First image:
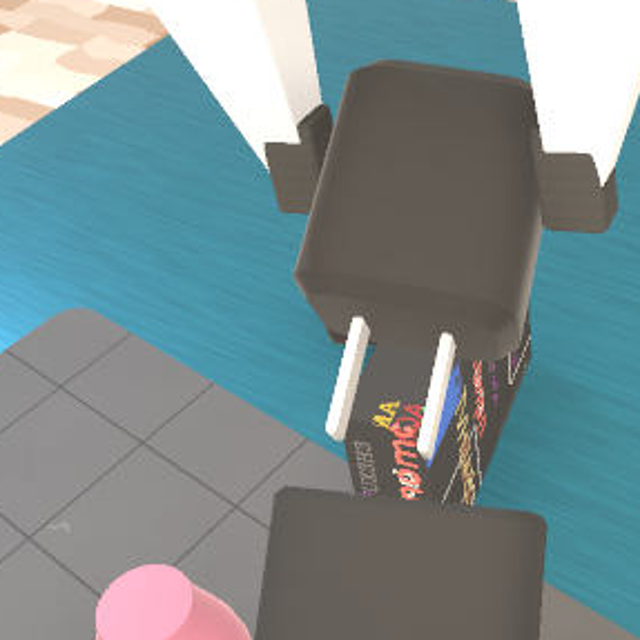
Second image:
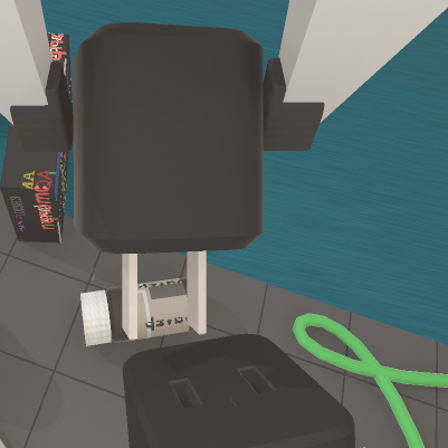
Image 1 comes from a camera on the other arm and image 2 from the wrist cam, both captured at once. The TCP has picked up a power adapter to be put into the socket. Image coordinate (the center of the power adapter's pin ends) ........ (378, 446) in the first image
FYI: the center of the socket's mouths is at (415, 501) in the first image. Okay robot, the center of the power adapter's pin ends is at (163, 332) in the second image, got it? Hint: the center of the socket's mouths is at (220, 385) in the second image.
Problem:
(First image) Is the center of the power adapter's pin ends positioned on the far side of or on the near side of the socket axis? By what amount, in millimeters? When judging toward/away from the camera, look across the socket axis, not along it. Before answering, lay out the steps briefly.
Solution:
The first image: leading end at (378, 446), socket at (415, 501)
The second image: leading end at (163, 332), socket at (220, 385)
Let g be the gap along the axis, d the offset away from the first image's camera, and s the offset to the right in the first image
s ≈ -5.5 mm
In the first image it looks 6.6 mm out along the axis: 1.0 g - 0.01 d = 6.6
In the second image it looks -9.8 mm across the axis (right is positive): -0.49 d + 0.87 s = -9.8
Solving: g = 6.7 mm, d = 10.2 mm
Final answer: far side, 10.2 mm
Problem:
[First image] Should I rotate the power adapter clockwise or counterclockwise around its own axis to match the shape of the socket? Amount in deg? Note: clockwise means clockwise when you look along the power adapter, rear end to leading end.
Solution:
clockwise, 1 degree
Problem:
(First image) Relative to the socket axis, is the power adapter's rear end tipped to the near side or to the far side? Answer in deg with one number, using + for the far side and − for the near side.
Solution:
+4
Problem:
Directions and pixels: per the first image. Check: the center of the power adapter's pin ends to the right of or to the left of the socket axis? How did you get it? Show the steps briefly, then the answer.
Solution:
Leading end at (378, 446), socket at (415, 501)
Gap along the axis ≈ 6.8 mm
Pushed straight in, it lands at (372, 497)
Its miss has a component of 42.6 px left
Scale that way ≈ 7.69 px/mm
Offset = 42.6 / 7.69 = 5.5 mm
Final answer: left
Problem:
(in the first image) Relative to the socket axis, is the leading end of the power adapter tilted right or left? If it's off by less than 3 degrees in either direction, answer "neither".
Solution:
left
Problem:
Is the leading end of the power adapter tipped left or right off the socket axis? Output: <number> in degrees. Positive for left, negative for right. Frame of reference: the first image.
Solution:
+6
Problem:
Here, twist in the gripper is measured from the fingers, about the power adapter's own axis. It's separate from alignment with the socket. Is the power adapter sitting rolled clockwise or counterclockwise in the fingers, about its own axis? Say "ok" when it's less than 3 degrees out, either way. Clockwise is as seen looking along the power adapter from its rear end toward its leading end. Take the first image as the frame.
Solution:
counterclockwise
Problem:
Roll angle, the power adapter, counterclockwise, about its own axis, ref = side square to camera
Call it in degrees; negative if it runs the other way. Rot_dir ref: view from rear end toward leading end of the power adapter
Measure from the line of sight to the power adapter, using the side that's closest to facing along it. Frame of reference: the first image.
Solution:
-10
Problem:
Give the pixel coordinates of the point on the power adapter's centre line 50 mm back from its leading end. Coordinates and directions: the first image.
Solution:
(453, 121)
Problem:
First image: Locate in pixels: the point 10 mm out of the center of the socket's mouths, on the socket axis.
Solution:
(423, 420)
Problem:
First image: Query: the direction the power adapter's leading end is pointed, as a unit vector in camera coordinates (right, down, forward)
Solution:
[-0.21, 0.92, -0.34]
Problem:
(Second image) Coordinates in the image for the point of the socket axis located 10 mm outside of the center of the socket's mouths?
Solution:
(217, 329)
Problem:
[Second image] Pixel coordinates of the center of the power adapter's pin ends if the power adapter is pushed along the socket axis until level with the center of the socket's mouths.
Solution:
(166, 366)
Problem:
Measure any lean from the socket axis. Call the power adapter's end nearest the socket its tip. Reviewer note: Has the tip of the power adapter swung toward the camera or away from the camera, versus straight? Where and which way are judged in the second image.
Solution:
The tip has swung 7° toward the camera.
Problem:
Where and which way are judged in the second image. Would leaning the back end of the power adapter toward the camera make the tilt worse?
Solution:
No
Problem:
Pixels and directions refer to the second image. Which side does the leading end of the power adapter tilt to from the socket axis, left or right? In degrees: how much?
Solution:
left, 4 degrees
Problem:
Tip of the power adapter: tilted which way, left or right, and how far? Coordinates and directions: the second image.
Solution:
4° to the left
